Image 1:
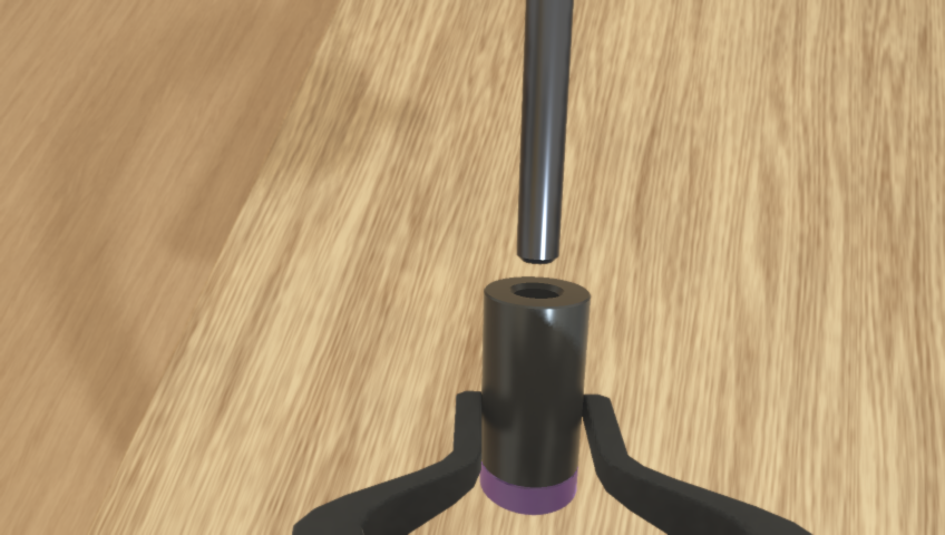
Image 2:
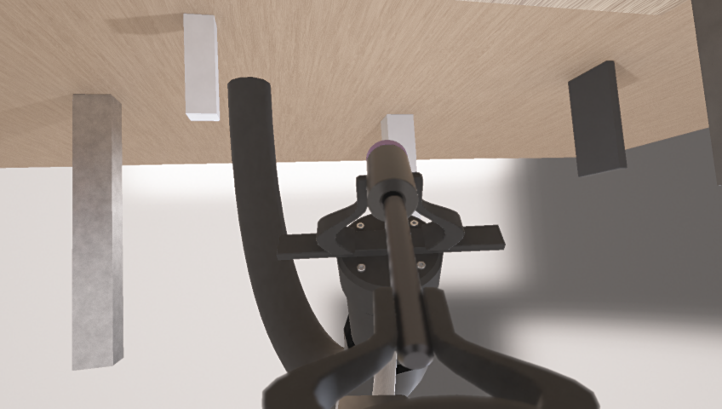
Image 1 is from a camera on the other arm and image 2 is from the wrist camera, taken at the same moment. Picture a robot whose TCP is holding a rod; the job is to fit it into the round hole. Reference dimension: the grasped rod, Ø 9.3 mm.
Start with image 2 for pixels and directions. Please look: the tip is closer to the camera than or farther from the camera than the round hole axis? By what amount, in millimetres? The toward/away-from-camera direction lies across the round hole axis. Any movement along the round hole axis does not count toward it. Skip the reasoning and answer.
closer, 2.2 mm
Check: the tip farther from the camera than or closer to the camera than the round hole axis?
closer
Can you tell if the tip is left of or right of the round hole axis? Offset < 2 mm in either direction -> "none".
none
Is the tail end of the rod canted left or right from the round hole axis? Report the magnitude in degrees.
0°
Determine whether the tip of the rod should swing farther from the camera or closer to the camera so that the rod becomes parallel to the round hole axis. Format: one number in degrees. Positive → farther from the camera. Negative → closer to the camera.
0
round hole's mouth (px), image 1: [536, 290]
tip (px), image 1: [537, 260]
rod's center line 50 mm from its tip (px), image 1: [549, 11]
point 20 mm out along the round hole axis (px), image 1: [541, 198]
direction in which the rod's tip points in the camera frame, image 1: [-0.01, 0.97, 0.25]
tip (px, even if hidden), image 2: [393, 203]
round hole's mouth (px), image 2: [392, 201]
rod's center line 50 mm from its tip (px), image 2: [404, 280]
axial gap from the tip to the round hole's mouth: 6.1 mm
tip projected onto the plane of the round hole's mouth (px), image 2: [392, 197]
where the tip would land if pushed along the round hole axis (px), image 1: [536, 287]
